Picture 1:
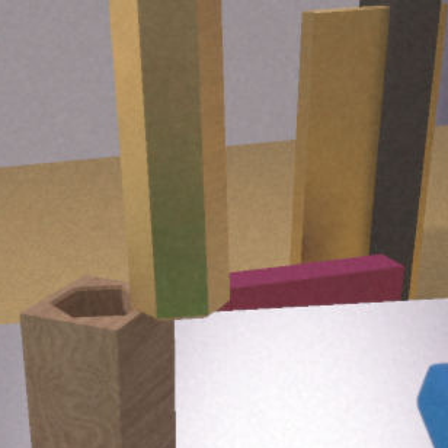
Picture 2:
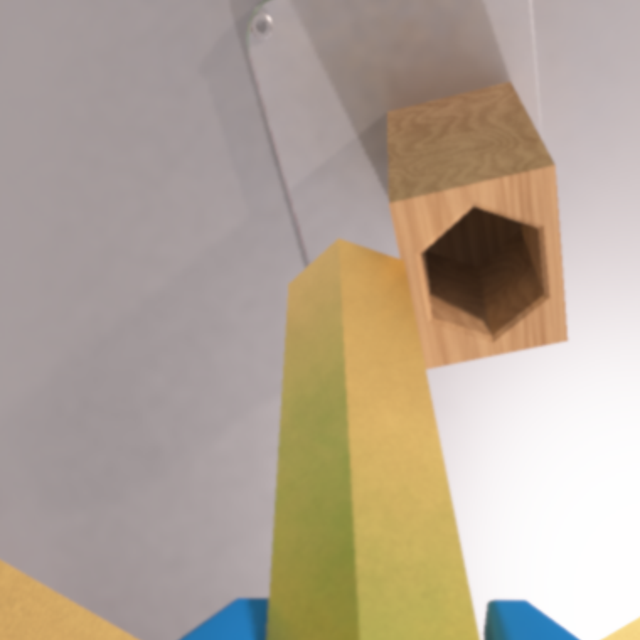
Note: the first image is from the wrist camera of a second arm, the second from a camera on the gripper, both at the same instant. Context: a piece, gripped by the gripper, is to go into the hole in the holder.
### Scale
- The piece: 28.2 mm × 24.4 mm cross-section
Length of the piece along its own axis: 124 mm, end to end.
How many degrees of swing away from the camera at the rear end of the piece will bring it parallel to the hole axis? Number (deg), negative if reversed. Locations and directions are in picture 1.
-3
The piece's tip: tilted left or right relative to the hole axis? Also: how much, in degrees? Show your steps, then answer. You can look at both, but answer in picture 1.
Tip at (180, 306)
50 mm back along its center line: (171, 128)
If it were straight, that would be at (179, 128)
The difference has a component of 7.5 px left
At about 3.81 px/mm, that's 7.5 / 3.81 = 2.0 mm
Its rear end leans asin(2.0 / 50) = 2° that way, so its tip points right
=> 2° right
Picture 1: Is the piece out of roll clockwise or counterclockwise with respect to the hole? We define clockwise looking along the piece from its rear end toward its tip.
Clockwise
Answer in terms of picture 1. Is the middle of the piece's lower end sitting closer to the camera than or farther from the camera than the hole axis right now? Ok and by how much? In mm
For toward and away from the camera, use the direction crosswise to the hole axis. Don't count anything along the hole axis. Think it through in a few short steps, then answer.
Picture 1: tip at (180, 306), hole at (98, 300)
Picture 2: tip at (352, 302), hole at (483, 276)
Let g be the gap along the axis, d the offset away from picture 1's camera, and s the offset to the right in picture 1
s ≈ 24.1 mm
In picture 1 it looks -3.0 mm out along the axis: 0.94 g + 0.35 d - 0.02 s = -3.0
In picture 2 it looks -2.7 mm out along the axis: 0.38 g + 0.85 d + 0.36 s = -2.7
Solving: g = 2.8 mm, d = -14.6 mm
=> 14.6 mm closer
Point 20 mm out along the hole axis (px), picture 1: (95, 237)
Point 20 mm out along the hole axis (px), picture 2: (493, 317)
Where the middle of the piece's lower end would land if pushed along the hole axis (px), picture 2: (353, 296)
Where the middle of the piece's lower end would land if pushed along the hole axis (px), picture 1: (180, 315)
